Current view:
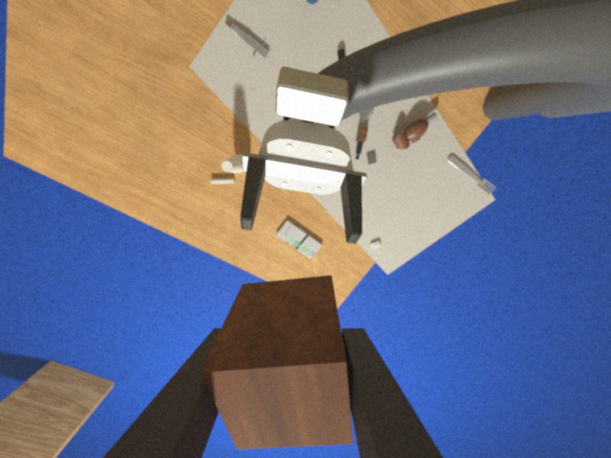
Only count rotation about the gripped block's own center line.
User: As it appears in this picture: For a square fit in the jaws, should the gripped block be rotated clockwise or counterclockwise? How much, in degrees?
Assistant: Clockwise, 7.6°

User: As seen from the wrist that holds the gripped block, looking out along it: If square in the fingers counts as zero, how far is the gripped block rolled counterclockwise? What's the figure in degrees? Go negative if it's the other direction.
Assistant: 7.6

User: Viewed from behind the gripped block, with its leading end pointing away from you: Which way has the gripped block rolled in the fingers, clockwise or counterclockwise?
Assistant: Counterclockwise

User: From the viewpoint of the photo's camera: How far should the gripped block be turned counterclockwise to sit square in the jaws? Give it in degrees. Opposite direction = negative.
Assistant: -7.6
